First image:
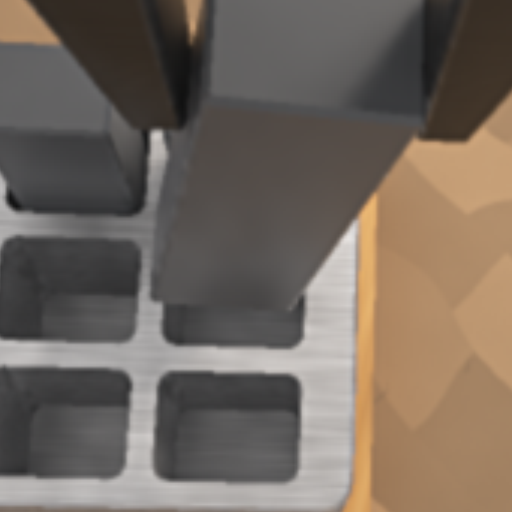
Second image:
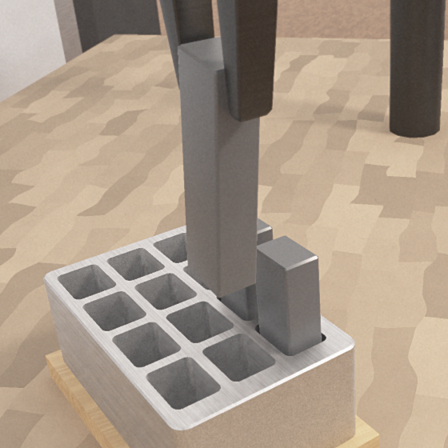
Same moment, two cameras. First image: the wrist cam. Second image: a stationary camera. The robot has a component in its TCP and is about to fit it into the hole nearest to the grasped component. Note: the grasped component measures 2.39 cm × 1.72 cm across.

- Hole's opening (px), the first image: [234, 294]
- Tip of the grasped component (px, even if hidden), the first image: [224, 258]
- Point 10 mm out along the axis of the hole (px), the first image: [232, 282]
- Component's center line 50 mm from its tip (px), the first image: [266, 161]
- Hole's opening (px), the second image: [238, 356]
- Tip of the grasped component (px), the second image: [221, 275]
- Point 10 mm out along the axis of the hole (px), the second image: [236, 336]
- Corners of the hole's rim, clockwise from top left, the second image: [199, 350], [242, 331], [279, 362], [234, 384]
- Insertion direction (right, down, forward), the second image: [0.04, 0.86, 0.50]
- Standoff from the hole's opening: 41.1 mm
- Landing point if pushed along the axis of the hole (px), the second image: [230, 360]
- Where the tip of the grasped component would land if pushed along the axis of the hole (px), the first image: [234, 313]
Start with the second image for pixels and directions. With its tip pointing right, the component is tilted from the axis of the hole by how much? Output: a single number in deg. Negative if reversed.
-4
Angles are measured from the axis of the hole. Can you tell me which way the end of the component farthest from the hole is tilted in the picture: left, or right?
Right
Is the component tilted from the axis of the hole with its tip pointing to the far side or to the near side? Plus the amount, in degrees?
Far side, 8°
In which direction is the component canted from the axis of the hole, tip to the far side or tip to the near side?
Far side
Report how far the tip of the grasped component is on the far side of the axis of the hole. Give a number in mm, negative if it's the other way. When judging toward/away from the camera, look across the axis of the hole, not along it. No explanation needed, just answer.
-1.9
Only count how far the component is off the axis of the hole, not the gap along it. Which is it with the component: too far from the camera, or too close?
Too close to the camera, 1.9 mm.
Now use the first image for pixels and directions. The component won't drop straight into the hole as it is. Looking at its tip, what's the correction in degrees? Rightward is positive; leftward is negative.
+9°
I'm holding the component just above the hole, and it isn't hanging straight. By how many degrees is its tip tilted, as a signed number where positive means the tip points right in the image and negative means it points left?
-9°
